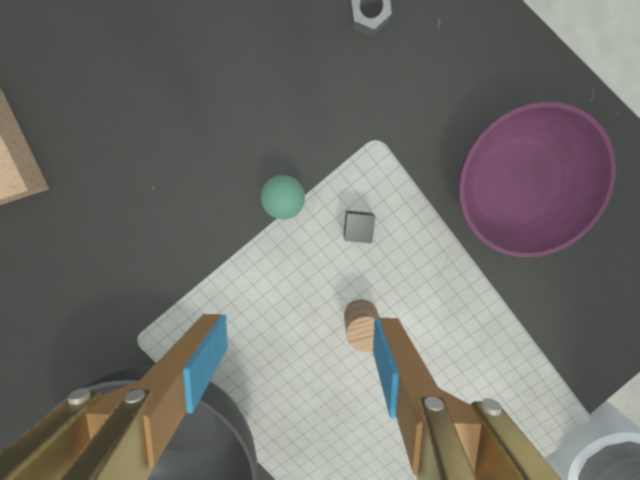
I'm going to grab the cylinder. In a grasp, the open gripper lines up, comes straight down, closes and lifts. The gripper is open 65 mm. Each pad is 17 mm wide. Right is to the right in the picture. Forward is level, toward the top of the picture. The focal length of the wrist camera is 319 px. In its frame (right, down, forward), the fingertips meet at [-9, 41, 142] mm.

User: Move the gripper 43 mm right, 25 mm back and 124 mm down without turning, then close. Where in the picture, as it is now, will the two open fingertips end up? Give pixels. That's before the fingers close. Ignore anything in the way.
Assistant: [324, 285] and [402, 287]

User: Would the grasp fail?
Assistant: Yes.

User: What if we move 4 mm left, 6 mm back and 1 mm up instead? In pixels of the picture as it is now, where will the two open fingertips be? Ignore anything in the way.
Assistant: [217, 345] and [363, 348]

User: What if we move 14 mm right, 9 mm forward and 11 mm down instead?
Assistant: [262, 302] and [400, 304]
